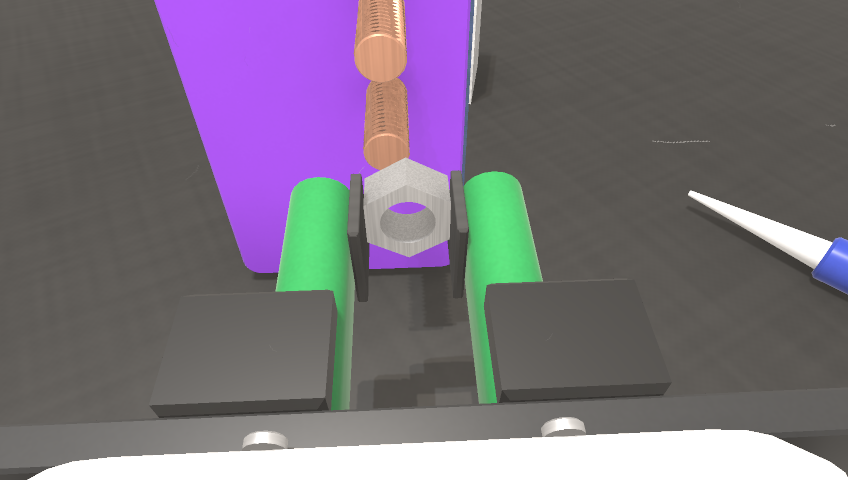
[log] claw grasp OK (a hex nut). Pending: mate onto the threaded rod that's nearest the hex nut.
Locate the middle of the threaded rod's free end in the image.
[386, 153]
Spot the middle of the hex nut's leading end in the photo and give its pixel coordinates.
[406, 194]
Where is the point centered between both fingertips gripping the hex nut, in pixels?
[407, 208]
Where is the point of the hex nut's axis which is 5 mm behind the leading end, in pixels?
[407, 211]
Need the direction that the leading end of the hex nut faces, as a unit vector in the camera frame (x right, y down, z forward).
[-0.05, -0.69, 0.72]
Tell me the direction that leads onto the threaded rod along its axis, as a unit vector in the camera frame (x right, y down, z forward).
[-0.05, -0.70, 0.71]
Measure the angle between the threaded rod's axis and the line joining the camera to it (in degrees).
36
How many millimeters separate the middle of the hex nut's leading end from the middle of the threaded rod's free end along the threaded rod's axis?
10.8 mm
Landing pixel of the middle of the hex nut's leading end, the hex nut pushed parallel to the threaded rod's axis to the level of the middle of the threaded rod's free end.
[405, 161]
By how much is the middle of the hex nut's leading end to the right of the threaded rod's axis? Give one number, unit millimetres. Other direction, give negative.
4.0
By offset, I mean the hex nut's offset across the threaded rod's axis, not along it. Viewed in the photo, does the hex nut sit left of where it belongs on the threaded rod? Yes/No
No
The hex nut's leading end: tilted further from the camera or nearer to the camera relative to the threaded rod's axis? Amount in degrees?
1 degree further
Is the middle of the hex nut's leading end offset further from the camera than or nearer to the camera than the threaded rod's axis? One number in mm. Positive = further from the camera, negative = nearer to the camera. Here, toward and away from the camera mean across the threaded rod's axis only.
2.1
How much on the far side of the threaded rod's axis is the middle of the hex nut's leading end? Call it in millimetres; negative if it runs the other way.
2.1
